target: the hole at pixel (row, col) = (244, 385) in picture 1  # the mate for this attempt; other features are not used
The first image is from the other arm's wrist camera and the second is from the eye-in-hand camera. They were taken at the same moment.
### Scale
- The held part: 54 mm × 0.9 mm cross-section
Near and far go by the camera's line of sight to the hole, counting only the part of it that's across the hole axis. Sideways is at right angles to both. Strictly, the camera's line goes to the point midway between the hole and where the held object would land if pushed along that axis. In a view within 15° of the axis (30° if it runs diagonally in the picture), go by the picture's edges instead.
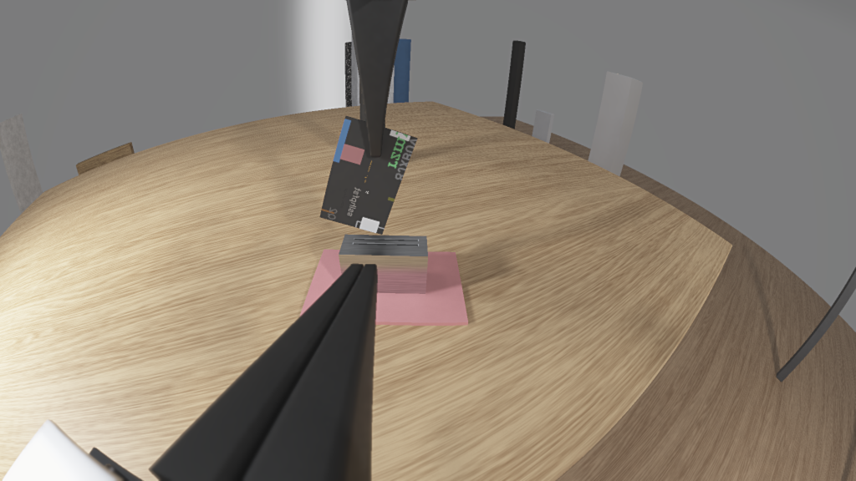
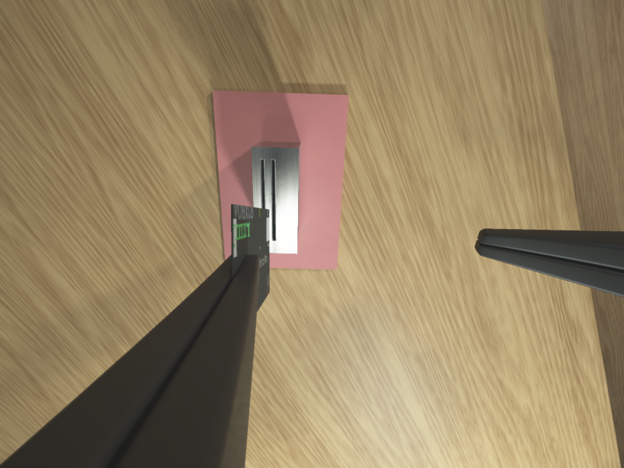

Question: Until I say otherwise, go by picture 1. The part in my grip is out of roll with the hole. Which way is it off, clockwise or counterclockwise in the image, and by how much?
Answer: Counterclockwise, by 1.7°.
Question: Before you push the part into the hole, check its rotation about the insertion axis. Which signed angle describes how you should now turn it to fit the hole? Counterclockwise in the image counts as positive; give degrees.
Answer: -1.7°
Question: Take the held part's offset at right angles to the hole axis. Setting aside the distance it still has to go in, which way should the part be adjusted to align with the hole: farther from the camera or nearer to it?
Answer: Nearer
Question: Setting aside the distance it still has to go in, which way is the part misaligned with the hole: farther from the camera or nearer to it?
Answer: Farther
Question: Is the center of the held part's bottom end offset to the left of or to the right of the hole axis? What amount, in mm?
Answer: Left, 27.7 mm
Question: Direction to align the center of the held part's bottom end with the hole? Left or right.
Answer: Right
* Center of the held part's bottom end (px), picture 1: (350, 226)
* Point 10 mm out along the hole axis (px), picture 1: (385, 234)
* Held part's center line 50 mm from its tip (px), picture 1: (367, 171)
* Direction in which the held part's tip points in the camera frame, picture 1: [-0.36, 0.80, 0.49]
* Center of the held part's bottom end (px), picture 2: (268, 251)
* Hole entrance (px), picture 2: (273, 202)
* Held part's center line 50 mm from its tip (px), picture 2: (252, 262)
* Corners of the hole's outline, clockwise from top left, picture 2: (271, 161), (274, 161), (275, 239), (272, 239)
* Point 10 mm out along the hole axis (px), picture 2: (271, 206)
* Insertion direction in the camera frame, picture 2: [0.00, -0.36, 0.93]
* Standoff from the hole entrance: 16.2 mm
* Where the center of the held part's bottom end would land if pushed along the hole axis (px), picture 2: (271, 241)
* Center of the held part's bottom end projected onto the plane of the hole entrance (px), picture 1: (352, 242)
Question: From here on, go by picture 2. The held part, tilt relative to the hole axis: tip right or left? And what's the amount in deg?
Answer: Right, 7.4°
